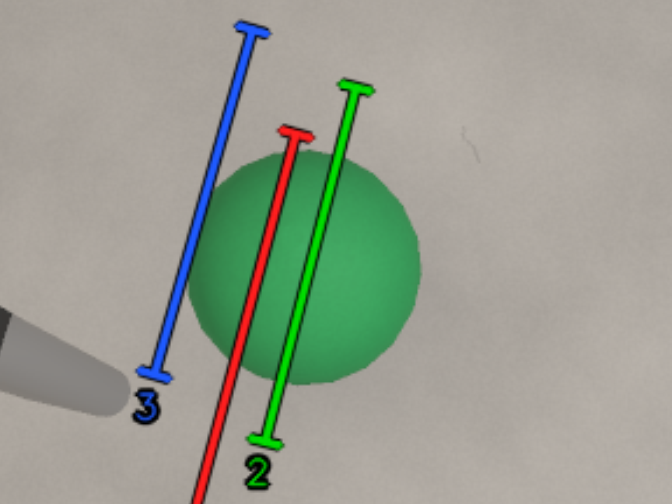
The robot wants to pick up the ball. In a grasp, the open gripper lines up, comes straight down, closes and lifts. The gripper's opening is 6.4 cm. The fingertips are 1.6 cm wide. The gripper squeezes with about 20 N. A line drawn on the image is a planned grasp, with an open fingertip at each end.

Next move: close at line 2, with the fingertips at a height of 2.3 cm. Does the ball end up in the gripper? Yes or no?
Yes
